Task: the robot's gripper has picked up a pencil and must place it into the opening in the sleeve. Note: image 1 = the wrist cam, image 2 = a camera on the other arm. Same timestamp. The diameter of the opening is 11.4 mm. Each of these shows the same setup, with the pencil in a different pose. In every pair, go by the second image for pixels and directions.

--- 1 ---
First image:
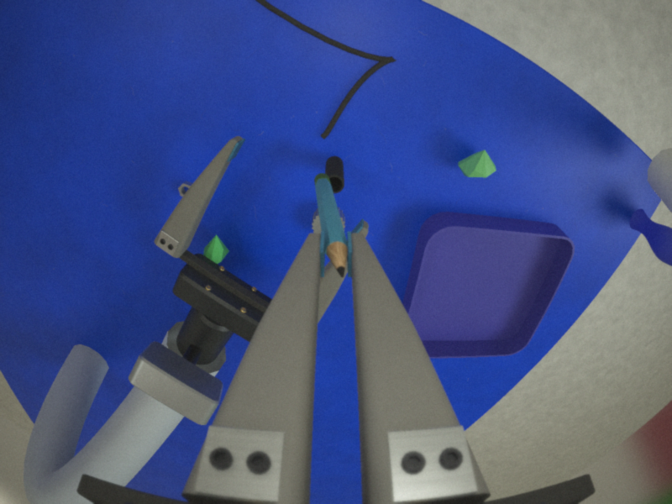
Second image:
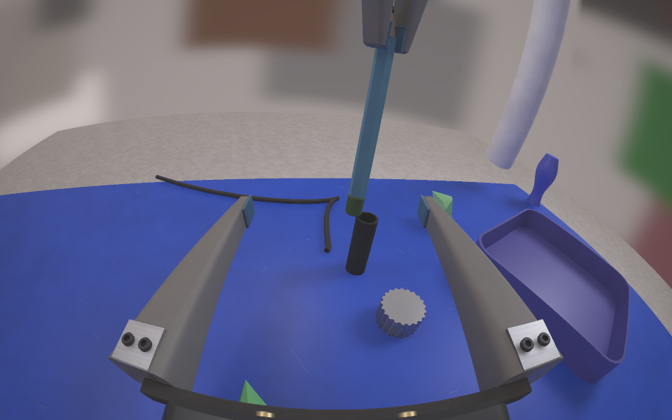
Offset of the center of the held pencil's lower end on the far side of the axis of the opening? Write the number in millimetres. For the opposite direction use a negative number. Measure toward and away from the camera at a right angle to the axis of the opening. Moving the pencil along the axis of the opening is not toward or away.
-3.0
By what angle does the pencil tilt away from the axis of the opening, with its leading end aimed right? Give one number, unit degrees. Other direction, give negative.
0
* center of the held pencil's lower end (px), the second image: (353, 213)

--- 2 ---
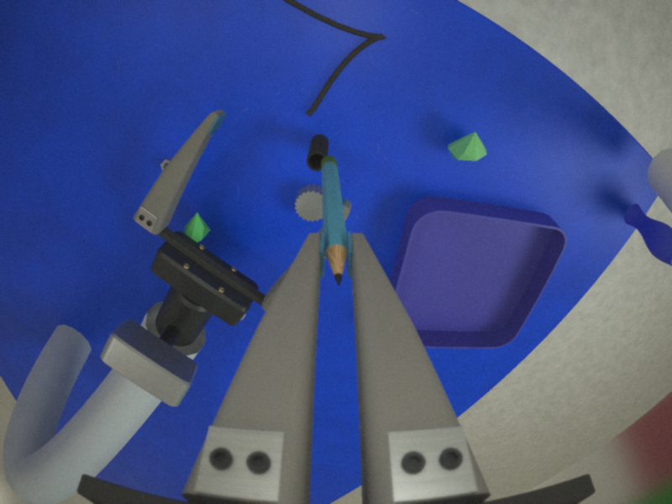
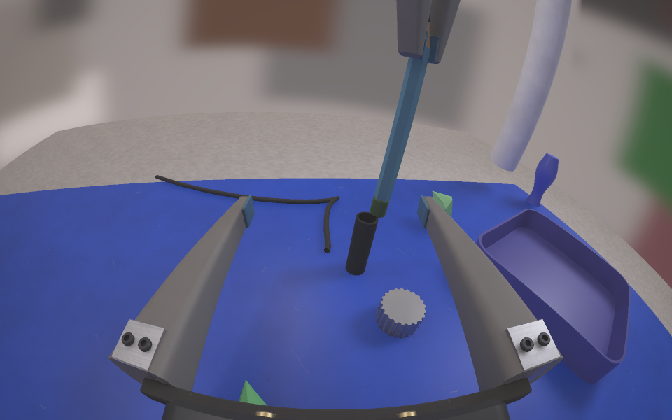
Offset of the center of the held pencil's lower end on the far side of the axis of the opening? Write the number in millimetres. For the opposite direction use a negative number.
6.2
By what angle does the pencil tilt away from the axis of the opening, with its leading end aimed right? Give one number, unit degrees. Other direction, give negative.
-2
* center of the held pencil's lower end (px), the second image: (377, 214)
